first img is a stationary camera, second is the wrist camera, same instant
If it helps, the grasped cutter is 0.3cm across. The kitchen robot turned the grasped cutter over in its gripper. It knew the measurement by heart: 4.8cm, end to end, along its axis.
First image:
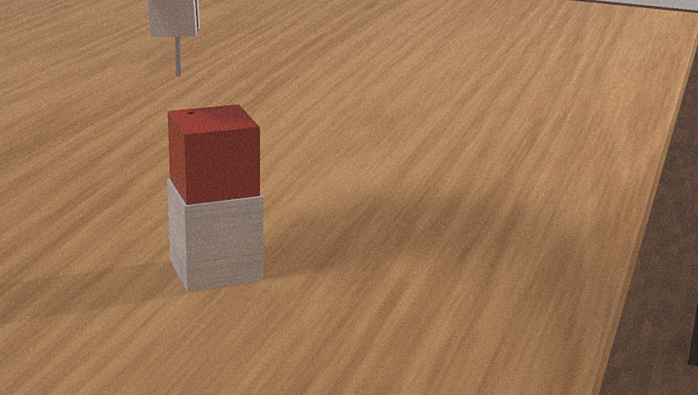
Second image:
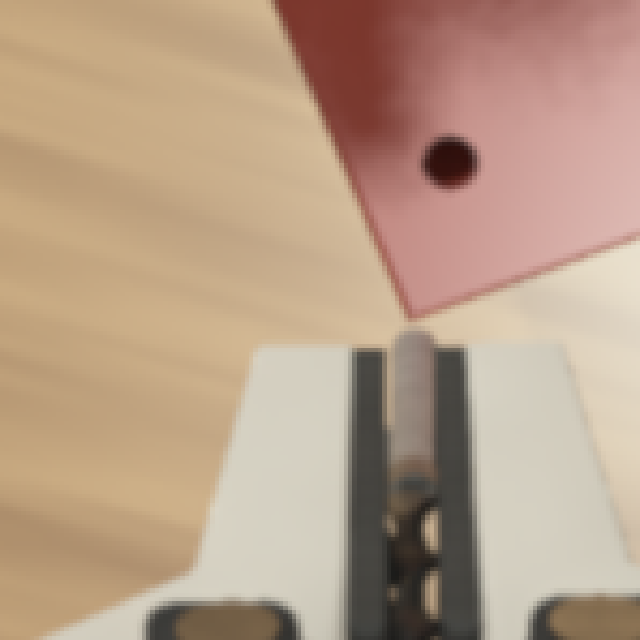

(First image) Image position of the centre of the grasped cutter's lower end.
(178, 75)
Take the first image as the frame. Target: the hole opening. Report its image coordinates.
(190, 113)
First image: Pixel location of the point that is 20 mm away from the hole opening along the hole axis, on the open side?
(189, 75)
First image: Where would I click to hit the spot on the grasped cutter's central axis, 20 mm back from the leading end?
(177, 37)
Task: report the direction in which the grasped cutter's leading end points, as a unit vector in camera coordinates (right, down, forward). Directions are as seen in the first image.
[-0.02, 0.92, 0.38]
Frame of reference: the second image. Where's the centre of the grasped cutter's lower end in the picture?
(414, 347)
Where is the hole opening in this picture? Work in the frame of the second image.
(450, 163)
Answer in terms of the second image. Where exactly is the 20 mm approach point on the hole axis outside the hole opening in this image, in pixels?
(456, 269)
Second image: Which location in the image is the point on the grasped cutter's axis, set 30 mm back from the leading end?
(414, 567)
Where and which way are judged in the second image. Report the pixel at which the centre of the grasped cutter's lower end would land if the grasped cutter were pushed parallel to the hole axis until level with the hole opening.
(412, 240)
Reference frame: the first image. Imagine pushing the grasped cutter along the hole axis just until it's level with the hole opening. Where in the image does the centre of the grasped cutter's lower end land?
(180, 111)
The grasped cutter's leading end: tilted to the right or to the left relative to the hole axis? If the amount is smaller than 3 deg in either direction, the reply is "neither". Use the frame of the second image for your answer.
neither
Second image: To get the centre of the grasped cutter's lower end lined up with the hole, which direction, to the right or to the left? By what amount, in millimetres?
Right, 2.9 mm
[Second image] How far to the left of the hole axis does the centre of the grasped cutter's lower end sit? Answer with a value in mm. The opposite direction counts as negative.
+2.9
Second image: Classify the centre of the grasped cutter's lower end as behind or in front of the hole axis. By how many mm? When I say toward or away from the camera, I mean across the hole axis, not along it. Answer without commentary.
Behind, 5.7 mm
